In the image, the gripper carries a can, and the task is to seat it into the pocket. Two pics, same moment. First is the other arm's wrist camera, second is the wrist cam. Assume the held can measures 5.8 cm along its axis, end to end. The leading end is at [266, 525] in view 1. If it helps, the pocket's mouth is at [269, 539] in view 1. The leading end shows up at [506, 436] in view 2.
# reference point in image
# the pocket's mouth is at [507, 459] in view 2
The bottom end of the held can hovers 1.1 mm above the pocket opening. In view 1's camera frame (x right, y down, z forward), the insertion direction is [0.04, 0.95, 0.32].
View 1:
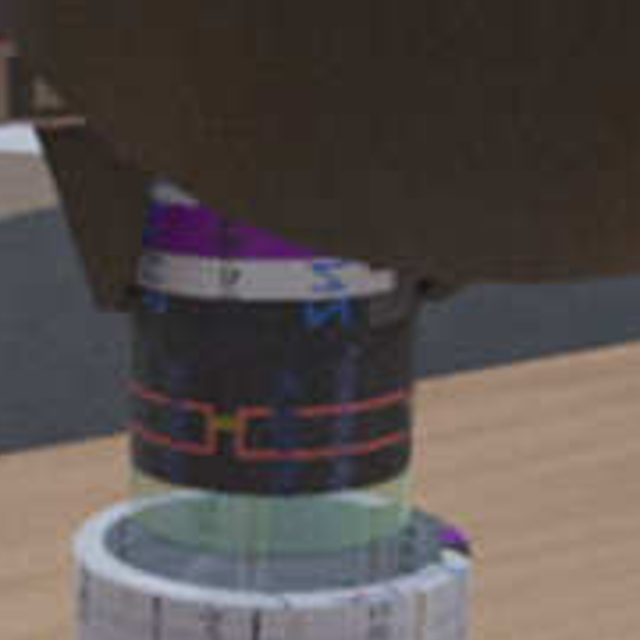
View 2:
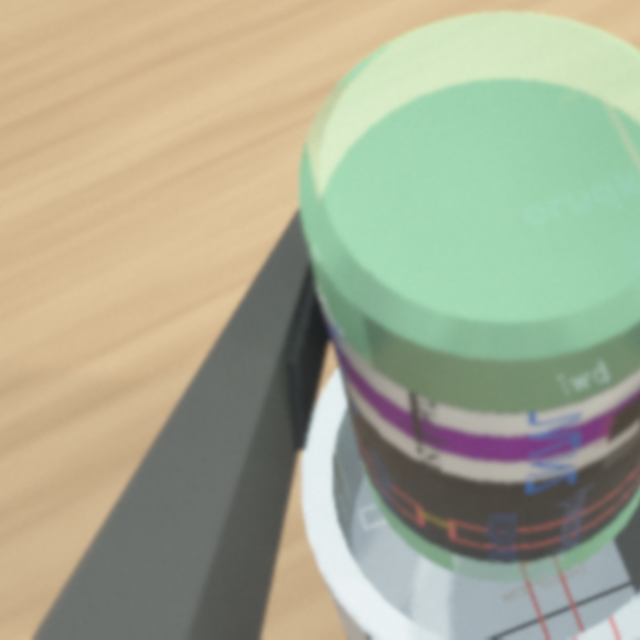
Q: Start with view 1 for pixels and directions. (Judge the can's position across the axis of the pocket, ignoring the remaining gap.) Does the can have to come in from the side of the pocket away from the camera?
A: Yes
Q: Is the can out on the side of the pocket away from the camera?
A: Yes
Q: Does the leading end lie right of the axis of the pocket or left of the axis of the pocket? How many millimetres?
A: Left, 0.4 mm
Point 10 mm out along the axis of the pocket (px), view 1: [271, 461]
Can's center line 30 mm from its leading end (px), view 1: [273, 288]
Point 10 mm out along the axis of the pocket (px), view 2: [507, 425]
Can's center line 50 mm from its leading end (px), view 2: [507, 206]
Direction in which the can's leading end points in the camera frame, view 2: [0.00, 0.63, 0.77]
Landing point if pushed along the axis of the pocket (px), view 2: [506, 440]
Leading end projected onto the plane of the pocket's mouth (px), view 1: [266, 533]
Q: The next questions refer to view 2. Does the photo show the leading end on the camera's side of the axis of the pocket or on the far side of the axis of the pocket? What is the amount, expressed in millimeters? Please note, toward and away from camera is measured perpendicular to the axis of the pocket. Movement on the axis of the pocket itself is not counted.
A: Far side, 2.3 mm
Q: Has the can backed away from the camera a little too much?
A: Yes
